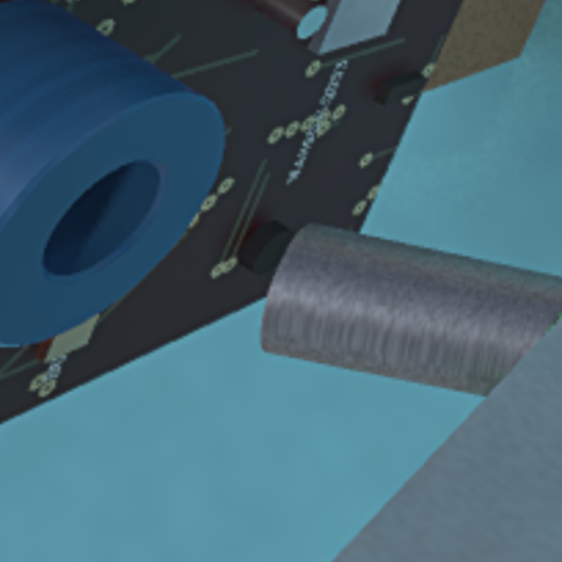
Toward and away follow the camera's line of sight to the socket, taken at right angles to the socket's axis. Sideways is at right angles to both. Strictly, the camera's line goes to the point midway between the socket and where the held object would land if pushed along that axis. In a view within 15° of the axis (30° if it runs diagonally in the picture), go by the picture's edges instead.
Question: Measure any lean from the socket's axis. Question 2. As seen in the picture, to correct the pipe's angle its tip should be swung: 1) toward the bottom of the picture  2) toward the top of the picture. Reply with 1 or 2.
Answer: 2
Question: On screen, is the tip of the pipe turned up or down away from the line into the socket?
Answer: down
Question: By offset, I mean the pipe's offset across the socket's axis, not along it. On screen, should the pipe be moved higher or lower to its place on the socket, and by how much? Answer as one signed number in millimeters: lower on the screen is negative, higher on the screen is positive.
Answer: -2.9 mm
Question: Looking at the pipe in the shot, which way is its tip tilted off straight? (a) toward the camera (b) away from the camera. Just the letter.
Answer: a
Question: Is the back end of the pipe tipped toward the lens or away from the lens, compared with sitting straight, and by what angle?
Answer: Away from the lens, 7.6°
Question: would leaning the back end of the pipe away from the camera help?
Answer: no
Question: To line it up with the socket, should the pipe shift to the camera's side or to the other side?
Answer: the other side
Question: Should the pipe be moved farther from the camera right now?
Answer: Yes
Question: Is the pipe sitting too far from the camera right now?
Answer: No
